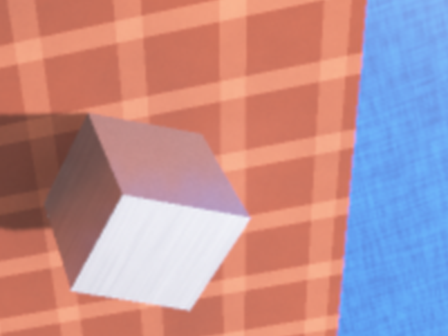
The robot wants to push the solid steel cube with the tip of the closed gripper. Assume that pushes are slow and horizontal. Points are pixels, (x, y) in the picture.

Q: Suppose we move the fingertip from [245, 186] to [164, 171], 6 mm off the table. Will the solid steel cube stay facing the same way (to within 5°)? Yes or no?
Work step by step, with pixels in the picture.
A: In the picture, it goes mostly left.
The center of mass is at [138, 210]. Projected to the push's height, it's at [126, 182].
The push's line passes above the center of mass.
Pushing left, above the center of mass, turns it counterclockwise.
Answer: No
